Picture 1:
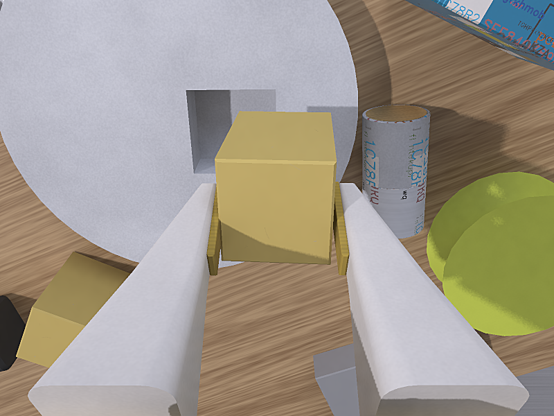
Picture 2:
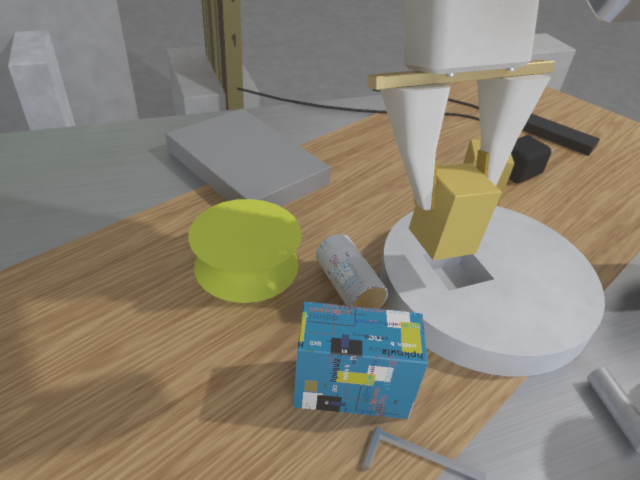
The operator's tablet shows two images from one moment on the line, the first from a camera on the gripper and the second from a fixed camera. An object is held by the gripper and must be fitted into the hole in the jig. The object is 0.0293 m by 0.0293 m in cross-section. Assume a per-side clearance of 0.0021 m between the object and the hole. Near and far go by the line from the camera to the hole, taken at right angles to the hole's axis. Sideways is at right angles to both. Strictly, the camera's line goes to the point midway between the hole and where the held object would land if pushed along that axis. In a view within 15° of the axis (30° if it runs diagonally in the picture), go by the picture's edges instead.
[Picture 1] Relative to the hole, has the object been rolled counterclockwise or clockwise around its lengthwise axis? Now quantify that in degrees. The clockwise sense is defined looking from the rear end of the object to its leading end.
0°

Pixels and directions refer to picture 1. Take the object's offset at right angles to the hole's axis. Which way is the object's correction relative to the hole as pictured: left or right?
Left

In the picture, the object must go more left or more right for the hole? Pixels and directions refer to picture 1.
More left

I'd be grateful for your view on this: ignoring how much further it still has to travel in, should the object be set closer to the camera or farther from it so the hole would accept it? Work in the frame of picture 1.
farther

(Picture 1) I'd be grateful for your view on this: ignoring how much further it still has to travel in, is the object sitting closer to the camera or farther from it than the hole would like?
closer

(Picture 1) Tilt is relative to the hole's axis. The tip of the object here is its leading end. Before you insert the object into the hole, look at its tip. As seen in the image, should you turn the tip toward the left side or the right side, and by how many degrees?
The left side, 4 degrees

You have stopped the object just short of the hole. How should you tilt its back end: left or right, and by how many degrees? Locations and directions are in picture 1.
Right, 4°
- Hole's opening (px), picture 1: [233, 133]
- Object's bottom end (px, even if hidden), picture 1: [284, 154]
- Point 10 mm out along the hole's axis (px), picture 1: [230, 141]
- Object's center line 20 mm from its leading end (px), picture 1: [281, 178]
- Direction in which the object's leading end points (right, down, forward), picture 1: [0.07, -0.45, 0.89]
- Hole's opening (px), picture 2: [457, 266]
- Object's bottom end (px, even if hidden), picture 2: [441, 241]
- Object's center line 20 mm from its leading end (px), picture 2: [451, 214]
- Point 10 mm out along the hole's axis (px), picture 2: [461, 255]
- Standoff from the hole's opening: 26.8 mm
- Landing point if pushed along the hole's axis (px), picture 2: [431, 273]
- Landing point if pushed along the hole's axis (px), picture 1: [283, 130]

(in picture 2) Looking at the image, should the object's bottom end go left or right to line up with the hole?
Right
